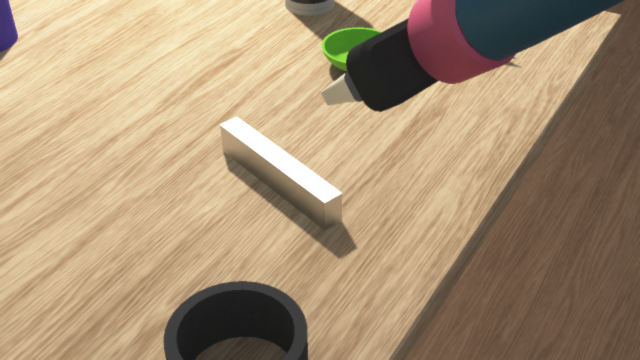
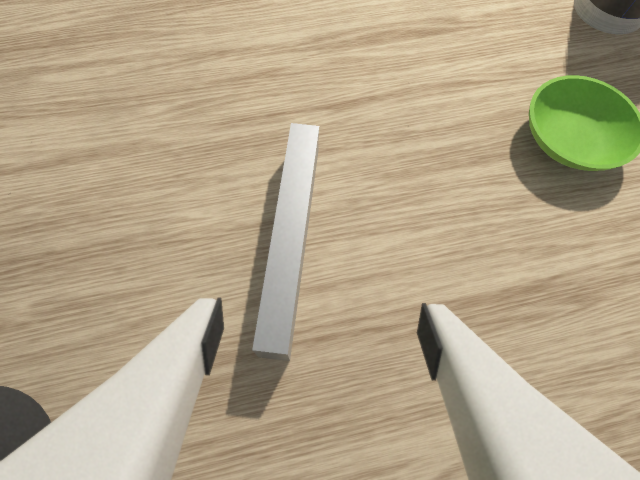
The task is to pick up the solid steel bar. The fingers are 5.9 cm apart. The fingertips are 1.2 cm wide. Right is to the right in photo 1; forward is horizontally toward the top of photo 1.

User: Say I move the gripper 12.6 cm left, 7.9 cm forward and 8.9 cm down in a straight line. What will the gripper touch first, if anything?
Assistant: Nothing
